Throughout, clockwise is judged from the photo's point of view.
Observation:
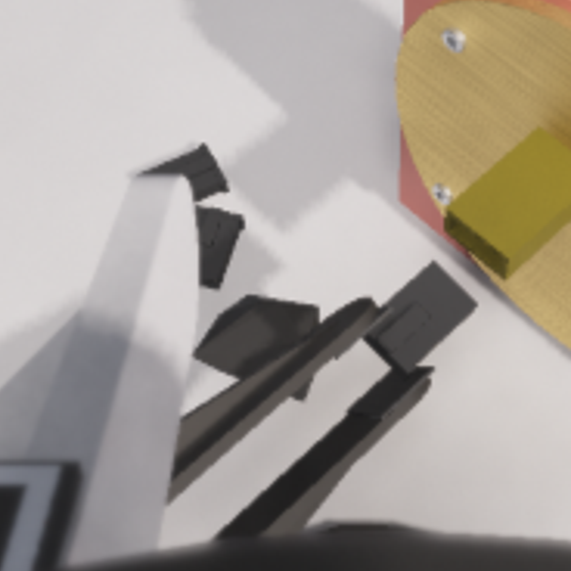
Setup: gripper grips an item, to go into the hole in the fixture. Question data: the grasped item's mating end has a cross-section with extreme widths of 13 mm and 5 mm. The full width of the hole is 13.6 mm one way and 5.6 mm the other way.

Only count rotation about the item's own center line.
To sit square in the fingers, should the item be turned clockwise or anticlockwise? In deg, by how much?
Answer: Clockwise, 24°
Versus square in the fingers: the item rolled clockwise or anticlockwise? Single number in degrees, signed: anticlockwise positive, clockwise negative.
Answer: 24
